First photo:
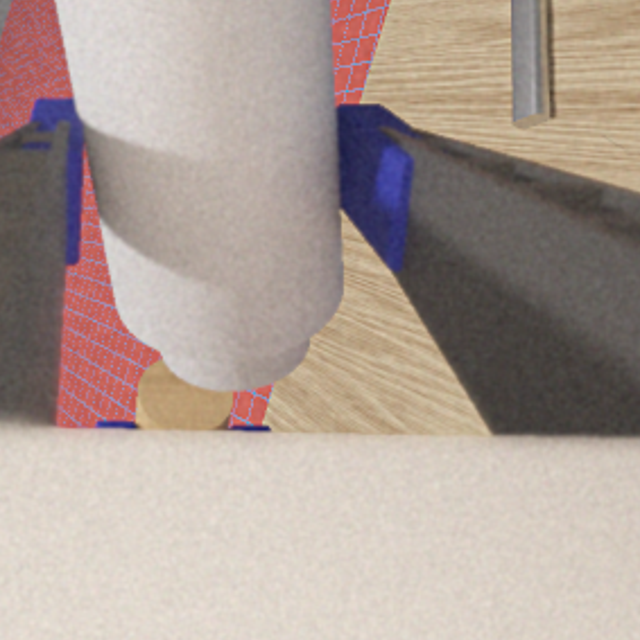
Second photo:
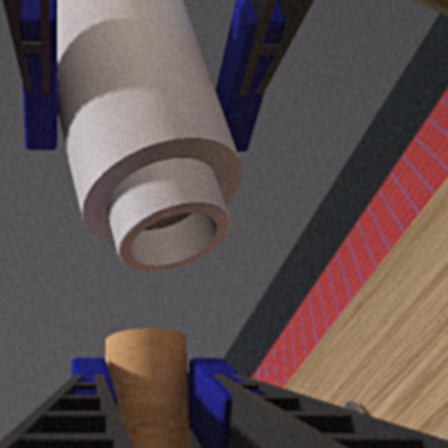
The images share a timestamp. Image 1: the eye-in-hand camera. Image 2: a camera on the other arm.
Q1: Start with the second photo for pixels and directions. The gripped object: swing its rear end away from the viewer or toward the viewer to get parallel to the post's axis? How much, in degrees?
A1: toward, 7°

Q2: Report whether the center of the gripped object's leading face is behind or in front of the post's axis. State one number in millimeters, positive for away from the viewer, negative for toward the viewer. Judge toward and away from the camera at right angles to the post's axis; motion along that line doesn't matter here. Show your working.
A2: The second photo: leading end at [173, 240], post at [145, 340]
The first photo: leading end at [233, 338], post at [185, 393]
Let g be the gap along the axis, d the offset away from the second photo's camera, and s the offset to the right in the second photo
s ≈ 6.8 mm
In the second photo it looks 21.5 mm out along the axis: 0.96 g - 0.28 d + 0.01 s = 21.5
In the first photo it looks 9.9 mm out along the axis: 0.61 g + 0.79 d = 9.9
Solving: g = 21.2 mm, d = -3.8 mm
Answer: -3.8

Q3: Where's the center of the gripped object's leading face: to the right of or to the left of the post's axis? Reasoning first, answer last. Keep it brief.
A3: Leading end at [173, 240], post at [145, 340]
Gap along the axis ≈ 21.2 mm
Pushed straight on, it lands at [177, 333]
Its miss has a component of 32.1 px to the right
Scale that way ≈ 4.69 px/mm
Offset = 32.1 / 4.69 = 6.8 mm
Answer: right
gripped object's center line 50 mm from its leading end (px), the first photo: [199, 66]
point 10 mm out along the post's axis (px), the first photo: [189, 358]
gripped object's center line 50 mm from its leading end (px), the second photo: [123, 69]
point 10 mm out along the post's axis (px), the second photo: [144, 297]
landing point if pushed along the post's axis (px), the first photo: [220, 416]

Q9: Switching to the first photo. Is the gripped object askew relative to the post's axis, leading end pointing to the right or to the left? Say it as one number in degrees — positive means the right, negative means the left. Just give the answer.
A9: 12

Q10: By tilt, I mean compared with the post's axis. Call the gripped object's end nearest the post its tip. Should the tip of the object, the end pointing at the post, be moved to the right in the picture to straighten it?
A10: No
